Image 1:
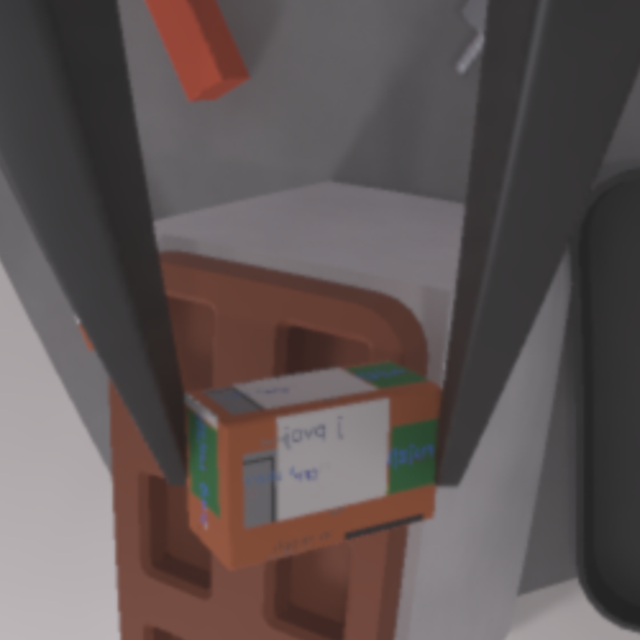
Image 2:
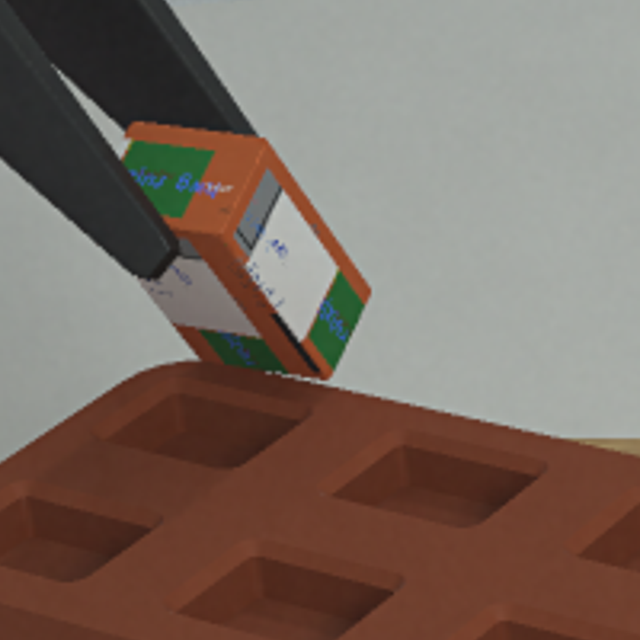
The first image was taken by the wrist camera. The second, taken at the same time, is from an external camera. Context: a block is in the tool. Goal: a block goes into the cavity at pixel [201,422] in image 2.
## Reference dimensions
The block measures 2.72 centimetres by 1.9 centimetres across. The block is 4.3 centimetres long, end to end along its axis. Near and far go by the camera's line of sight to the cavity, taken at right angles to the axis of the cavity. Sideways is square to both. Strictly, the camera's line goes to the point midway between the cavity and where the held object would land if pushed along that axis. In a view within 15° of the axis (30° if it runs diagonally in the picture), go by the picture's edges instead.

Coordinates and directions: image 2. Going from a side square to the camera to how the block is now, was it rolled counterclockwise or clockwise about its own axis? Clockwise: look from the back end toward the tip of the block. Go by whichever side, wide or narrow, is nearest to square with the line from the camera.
counterclockwise
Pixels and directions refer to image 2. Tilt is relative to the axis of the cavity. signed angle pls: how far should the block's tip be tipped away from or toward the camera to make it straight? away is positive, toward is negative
-24.6°
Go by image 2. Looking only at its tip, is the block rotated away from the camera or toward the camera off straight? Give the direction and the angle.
Away from the camera, 24.6°
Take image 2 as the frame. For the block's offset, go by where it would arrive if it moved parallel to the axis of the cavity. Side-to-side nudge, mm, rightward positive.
-16.3 mm
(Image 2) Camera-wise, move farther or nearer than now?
Nearer
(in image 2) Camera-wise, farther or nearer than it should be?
Farther
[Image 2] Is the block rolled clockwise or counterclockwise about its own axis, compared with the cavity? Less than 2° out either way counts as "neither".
counterclockwise
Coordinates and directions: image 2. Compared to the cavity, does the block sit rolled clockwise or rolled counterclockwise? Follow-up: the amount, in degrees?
4.2° counterclockwise
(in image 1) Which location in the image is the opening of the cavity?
(319, 398)
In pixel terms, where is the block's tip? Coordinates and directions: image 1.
(410, 438)
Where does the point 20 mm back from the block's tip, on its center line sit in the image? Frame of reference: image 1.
(321, 456)
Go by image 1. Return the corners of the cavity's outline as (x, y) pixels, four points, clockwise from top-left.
(283, 325), (366, 346), (355, 470), (277, 446)
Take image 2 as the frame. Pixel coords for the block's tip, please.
(285, 324)
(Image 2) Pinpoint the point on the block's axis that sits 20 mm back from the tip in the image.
(235, 257)
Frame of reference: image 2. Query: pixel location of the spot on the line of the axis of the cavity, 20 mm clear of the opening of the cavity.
(183, 313)
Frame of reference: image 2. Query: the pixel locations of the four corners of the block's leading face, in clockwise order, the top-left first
(242, 268), (374, 288), (330, 382), (196, 360)
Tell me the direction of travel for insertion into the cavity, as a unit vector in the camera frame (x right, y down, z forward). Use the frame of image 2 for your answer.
[0.09, 0.88, 0.46]
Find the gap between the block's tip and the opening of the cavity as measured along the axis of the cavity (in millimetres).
6.6
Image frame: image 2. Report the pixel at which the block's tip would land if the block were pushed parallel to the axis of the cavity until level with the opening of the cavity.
(290, 359)
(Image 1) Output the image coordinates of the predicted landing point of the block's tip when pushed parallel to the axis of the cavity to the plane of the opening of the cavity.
(424, 427)
